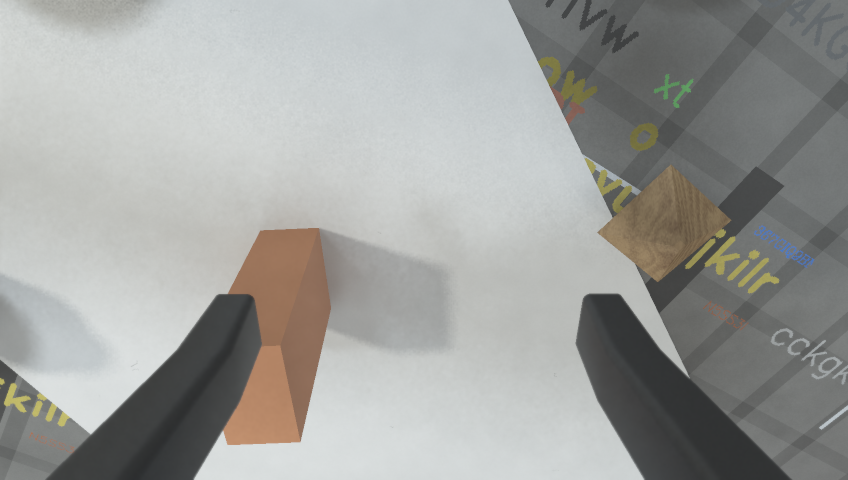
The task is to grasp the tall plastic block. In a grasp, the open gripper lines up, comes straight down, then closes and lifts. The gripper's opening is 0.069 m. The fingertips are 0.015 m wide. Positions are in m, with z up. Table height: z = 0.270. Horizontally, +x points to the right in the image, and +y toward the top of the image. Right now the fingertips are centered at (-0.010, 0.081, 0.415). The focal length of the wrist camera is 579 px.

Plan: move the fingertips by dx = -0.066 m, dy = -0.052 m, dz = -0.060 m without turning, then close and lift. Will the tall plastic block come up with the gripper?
Yes

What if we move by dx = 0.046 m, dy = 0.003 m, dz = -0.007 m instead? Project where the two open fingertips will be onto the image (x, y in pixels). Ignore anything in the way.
(471, 293) and (779, 292)

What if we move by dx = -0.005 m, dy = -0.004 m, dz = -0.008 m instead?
(247, 314) and (547, 313)

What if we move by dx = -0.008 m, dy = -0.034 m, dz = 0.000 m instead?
(244, 436) and (528, 435)

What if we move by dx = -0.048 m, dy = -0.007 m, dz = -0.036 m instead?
(116, 265) and (368, 265)

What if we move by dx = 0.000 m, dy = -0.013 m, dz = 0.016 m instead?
(247, 421) and (590, 420)

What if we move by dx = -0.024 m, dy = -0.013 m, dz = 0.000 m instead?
(157, 370) and (463, 369)
